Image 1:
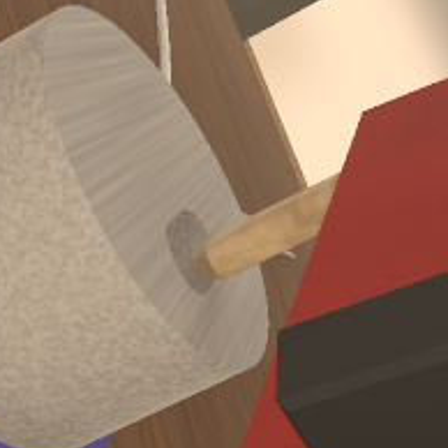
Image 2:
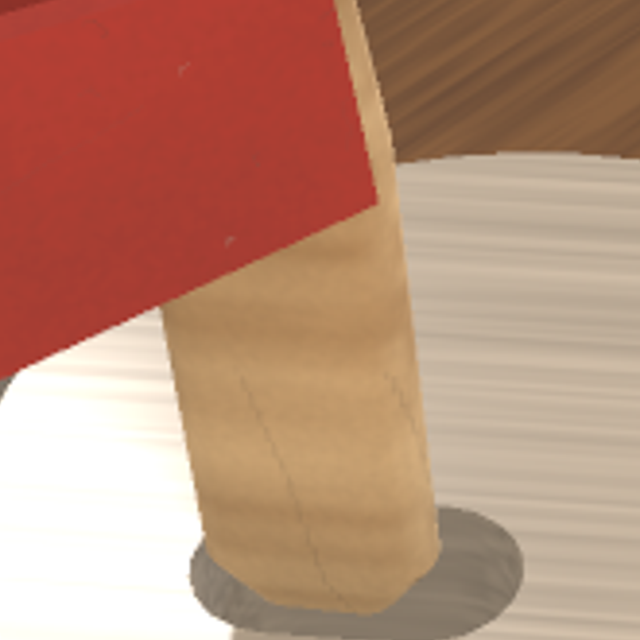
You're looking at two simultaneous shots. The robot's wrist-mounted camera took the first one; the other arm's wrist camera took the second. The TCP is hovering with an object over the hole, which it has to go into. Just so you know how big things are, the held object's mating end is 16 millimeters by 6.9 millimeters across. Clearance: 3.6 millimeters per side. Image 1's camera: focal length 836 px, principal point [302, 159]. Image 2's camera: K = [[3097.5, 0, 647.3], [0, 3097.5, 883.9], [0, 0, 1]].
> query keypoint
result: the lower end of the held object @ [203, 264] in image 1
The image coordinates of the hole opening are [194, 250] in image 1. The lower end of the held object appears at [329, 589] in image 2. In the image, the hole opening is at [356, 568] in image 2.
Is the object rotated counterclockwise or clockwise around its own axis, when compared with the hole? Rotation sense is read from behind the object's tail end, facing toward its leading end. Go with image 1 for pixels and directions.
clockwise
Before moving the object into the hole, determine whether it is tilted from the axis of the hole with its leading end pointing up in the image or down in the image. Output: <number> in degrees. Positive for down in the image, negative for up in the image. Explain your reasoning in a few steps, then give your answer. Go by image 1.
Leading end at [203, 264]
20 mm back along its center line: [300, 216]
If it were straight, that would be at [300, 216]
The difference has a component of 0.0 px down in the image
At about 5.7 px/mm, that's 0.0 / 5.7 = 0.0 mm
Its tail end leans asin(0.0 / 20) = 0° that way
Answer: 0
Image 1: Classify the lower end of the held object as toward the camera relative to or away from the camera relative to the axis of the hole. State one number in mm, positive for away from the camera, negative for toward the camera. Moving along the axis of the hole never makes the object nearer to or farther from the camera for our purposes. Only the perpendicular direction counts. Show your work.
Image 1: leading end at [203, 264], hole at [194, 250]
Image 2: leading end at [329, 589], hole at [356, 568]
Let g be the gap along the axis, d the offset away from image 1's camera, and s the offset downward in image 1
s ≈ 3.0 mm
In image 1 it looks 0.3 mm out along the axis: 0.94 g + 0.33 d = 0.3
In image 2 it looks -2.0 mm across the axis (right is positive): 0.89 d - 0.46 s = -2.0
Solving: g = 0.6 mm, d = -0.7 mm
Answer: -0.7
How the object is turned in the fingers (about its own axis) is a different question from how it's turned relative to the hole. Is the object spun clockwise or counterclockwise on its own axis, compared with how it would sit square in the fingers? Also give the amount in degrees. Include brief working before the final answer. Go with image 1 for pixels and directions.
Across its leading end, its midline runs from [197, 254] to [208, 274]
Square in the fingers, that would run from [197, 256] to [209, 272]
So it's rolled about 23° clockwise
Answer: 23° clockwise
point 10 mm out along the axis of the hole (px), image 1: [242, 226]
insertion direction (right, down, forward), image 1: [-0.88, 0.45, 0.17]
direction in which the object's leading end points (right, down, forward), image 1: [-0.88, 0.45, 0.17]
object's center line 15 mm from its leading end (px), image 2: [302, 416]
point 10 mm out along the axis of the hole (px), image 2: [339, 455]
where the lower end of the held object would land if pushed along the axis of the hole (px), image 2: [330, 595]
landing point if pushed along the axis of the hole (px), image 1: [200, 266]
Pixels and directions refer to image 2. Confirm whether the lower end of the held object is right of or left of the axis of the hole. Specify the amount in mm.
2.0 mm left
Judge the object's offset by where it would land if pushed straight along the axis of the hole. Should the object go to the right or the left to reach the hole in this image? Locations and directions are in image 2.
The right
